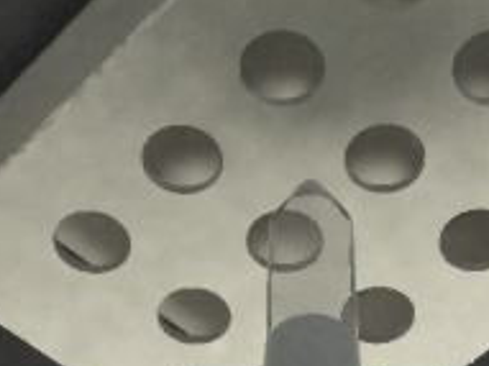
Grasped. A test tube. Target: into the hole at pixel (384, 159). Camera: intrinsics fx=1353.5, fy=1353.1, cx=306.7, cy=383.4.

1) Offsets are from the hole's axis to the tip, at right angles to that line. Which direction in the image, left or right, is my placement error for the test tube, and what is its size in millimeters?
Left, 9.5 mm
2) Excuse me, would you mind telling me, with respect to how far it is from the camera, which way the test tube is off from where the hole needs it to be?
Too near the camera
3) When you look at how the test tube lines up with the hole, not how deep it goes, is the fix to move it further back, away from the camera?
Yes
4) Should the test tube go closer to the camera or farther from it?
Farther
